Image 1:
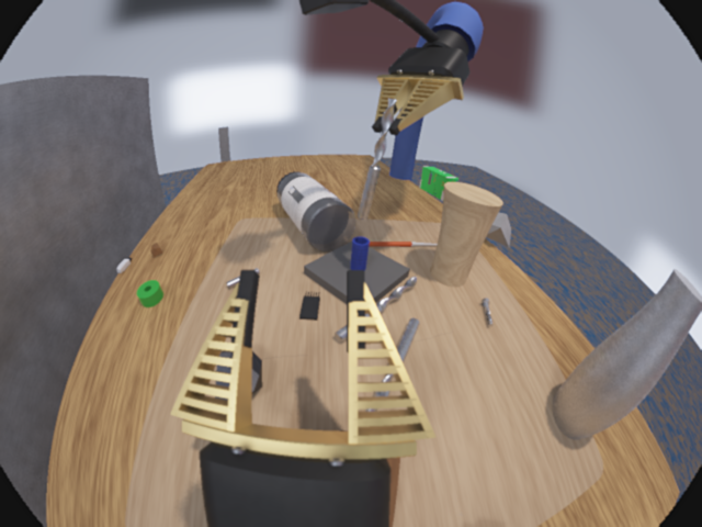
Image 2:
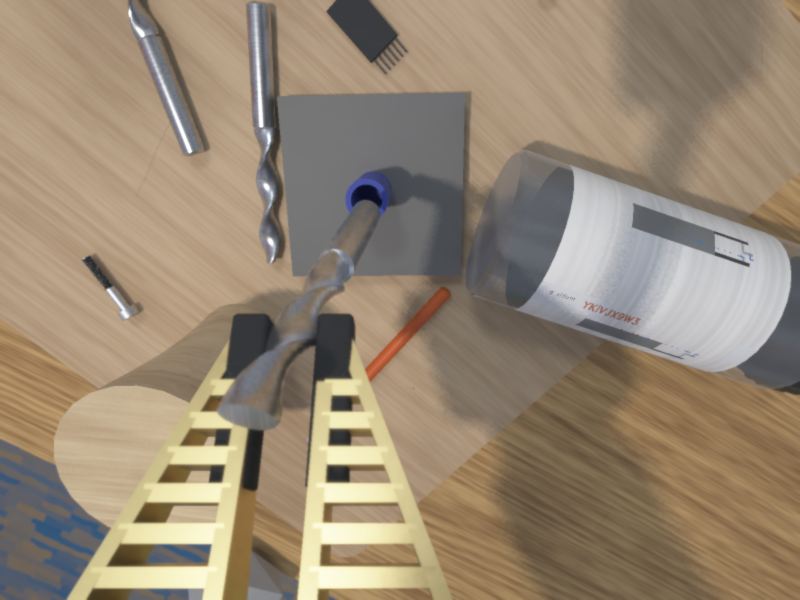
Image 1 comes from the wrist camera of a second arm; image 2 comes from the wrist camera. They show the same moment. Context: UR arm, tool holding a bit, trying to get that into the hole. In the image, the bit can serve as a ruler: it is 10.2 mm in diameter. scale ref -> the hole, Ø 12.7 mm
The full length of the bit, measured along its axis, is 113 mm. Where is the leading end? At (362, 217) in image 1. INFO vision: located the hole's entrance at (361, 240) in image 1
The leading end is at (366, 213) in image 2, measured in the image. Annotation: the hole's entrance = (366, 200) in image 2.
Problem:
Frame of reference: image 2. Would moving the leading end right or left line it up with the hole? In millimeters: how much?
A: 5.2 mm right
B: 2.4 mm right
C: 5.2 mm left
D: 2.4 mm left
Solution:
D
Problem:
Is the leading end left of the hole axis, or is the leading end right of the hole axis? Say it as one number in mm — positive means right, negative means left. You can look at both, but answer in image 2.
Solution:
2.4
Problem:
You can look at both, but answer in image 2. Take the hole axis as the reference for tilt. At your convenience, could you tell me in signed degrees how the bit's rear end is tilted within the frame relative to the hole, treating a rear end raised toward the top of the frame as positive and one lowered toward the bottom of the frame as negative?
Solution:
-7°
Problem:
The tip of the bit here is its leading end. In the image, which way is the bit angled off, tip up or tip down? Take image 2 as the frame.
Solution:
Tip up
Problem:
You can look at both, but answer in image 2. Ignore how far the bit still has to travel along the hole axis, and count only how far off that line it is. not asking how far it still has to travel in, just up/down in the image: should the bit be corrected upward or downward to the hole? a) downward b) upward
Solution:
b
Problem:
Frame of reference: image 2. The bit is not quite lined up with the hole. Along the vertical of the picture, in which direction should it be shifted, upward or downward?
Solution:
Upward
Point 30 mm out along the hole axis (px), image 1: (363, 213)
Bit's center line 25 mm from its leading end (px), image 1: (368, 193)
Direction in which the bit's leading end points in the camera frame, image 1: [-0.21, 0.81, 0.54]
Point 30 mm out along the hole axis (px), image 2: (358, 212)
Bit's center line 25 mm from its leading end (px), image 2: (353, 236)
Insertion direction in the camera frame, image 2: [0.03, -0.33, 0.94]
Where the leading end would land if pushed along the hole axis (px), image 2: (372, 203)
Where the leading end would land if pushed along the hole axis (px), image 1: (360, 239)
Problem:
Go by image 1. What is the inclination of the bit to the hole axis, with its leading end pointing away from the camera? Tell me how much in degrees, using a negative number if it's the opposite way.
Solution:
-3
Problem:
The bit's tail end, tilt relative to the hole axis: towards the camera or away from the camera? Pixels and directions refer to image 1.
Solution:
Away
